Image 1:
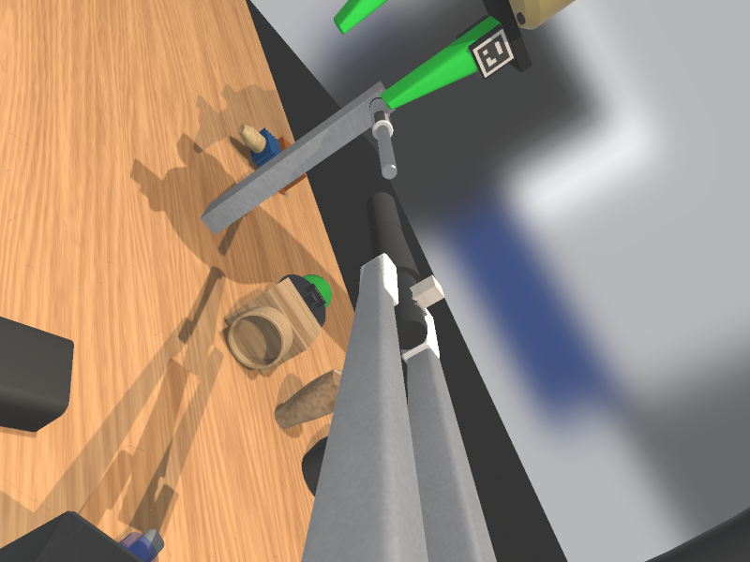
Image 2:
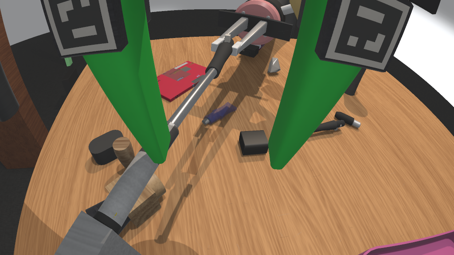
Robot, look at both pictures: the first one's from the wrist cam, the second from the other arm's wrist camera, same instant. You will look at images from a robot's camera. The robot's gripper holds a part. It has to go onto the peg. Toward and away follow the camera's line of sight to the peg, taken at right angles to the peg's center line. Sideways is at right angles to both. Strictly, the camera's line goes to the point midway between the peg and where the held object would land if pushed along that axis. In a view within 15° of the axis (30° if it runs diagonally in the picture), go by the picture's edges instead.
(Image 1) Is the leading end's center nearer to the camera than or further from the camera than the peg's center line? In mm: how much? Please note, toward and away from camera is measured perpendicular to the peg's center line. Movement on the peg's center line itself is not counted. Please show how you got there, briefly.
Image 1: leading end at (380, 205), peg at (389, 172)
Image 2: leading end at (212, 72), peg at (213, 71)
Let g be the gap along the axis, d the offset away from image 1's camera, and s the offset to the right in image 1
s ≈ -4.6 mm
In image 1 it looks 10.4 mm out along the axis: 0.33 g + 0.94 d + 0.04 s = 10.4
In image 2 it looks -1.2 mm out along the axis: 0.55 g - 0.7 d + 0.45 s = -1.2
Solving: g = 11.0 mm, d = 7.4 mm
Answer: 7.4 mm further
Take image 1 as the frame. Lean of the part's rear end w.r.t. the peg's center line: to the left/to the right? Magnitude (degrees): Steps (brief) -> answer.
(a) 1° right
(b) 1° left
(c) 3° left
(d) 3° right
Leading end at (380, 205)
50 mm back along its center line: (398, 292)
If it were straight, that would be at (388, 279)
The difference has a component of 8.7 px to the right
At about 3.79 px/mm, that's 8.7 / 3.79 = 2.3 mm
Its rear end leans asin(2.3 / 50) = 3° that way, so its leading end points to the left
Answer: d
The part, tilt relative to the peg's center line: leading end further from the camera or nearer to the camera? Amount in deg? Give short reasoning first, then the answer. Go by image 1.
Leading end at (380, 205)
50 mm back along its center line: (398, 292)
If it were straight, that would be at (388, 279)
The difference has a component of 15.7 px further from the camera
At about 3.22 px/mm, that's 15.7 / 3.22 = 4.9 mm
Its rear end leans asin(4.9 / 50) = 6° that way, so its leading end points nearer to the camera
Answer: 6° nearer
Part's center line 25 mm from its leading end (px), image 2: (219, 58)
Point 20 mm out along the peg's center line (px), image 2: (222, 59)
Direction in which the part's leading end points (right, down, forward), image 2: [-0.18, 0.66, -0.73]
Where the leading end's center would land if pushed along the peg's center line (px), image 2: (206, 80)
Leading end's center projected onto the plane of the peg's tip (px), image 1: (379, 193)
